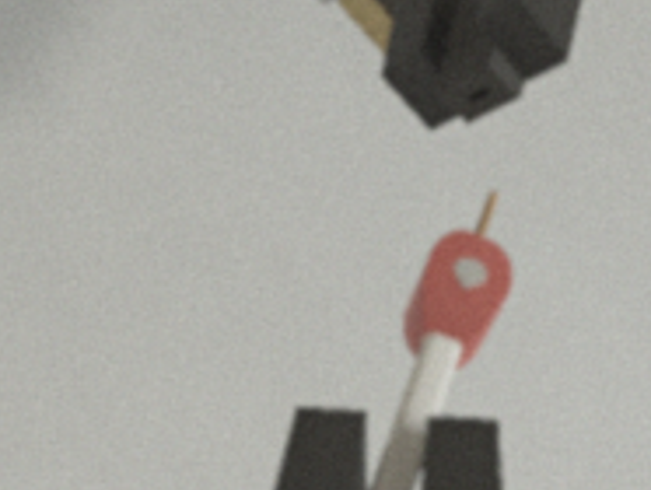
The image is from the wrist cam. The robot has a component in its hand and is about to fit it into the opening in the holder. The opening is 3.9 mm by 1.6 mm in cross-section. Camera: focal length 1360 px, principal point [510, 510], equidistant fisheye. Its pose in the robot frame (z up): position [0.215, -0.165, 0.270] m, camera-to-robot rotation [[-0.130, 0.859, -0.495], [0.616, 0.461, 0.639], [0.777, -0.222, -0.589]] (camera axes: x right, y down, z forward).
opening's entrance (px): [478, 95]
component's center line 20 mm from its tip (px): [453, 309]
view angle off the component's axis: 45°
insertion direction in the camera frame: [0.10, -0.80, 0.59]
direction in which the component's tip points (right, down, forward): [0.23, -0.81, 0.54]
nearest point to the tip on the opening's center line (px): [453, 219]
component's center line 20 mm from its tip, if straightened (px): [473, 306]
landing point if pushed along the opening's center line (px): [513, 76]
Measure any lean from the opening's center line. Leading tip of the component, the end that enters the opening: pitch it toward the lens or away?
Away
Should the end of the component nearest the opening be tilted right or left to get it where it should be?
left
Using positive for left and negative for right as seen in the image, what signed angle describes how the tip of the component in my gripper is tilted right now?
-7°
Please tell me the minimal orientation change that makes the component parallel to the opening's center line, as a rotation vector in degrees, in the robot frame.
[-1, -7, 2]
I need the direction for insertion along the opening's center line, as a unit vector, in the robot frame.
[-0.99, 0.07, -0.09]
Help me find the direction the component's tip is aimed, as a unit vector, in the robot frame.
[-0.99, 0.11, 0.04]
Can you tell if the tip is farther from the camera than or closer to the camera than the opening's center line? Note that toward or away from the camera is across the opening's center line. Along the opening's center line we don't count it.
closer
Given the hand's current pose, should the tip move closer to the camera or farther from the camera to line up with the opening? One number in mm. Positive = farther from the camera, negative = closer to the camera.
5
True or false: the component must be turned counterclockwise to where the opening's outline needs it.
False
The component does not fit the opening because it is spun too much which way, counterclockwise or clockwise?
counterclockwise
